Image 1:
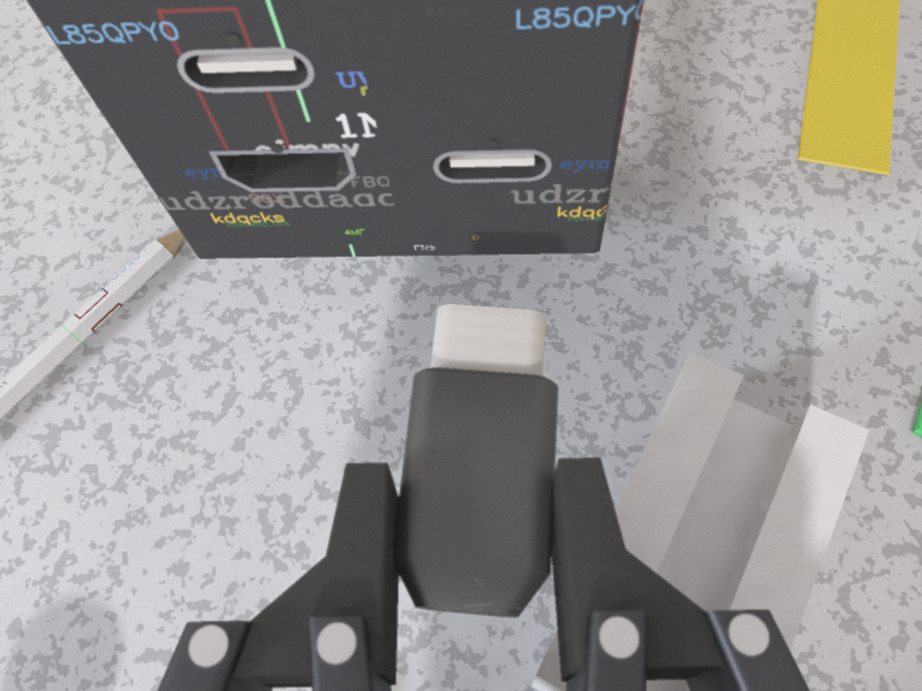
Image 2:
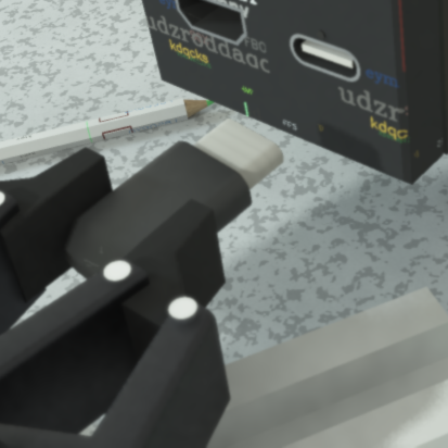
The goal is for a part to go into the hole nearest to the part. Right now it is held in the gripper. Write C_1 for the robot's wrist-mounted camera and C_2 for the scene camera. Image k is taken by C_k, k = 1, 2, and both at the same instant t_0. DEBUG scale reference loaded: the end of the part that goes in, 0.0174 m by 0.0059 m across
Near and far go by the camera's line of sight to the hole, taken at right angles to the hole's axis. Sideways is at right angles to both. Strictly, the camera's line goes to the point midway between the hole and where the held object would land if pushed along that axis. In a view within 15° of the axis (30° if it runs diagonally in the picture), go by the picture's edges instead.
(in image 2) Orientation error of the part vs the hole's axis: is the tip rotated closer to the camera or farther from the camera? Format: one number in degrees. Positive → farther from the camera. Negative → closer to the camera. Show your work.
If it were straight, the part would be seen about 58° from end-on
It's seen about 63° from end-on
Its rear end leans 63 - 58 = 5° farther from the camera, so its tip points closer to the camera
Answer: -5
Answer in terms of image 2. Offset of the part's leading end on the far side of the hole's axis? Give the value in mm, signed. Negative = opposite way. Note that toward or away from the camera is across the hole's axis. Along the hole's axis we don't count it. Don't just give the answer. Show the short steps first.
Image 2: tip at (254, 140), hole at (324, 57)
Image 1: tip at (491, 313), hole at (492, 166)
Let g be the gap along the axis, d the offset away from image 2's camera, and s the offset downward in image 2
s ≈ 4.5 mm
In image 2 it looks 21.9 mm out along the axis: 0.79 g + 0.62 d - 0.01 s = 21.9
In image 1 it looks 0.1 mm across the axis (right is positive): -0.69 d + 0.73 s = 0.1
Solving: g = 24.2 mm, d = 4.6 mm
Answer: 4.6
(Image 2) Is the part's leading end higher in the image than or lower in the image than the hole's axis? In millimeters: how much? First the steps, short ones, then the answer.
Tip at (254, 140), hole at (324, 57)
Gap along the axis ≈ 24.2 mm
Pushed straight in, it lands at (326, 81)
Its miss has a component of 20.6 px down in the image
Scale that way ≈ 4.57 px/mm
Offset = 20.6 / 4.57 = 4.5 mm
Answer: lower, 4.5 mm
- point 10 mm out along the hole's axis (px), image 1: (491, 216)
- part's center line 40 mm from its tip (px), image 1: (470, 571)
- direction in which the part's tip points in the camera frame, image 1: [0.09, -0.92, 0.39]
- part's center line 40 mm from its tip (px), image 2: (109, 255)
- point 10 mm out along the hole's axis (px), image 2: (295, 80)
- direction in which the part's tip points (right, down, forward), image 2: [0.69, -0.57, 0.44]
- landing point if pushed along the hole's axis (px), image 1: (492, 190)
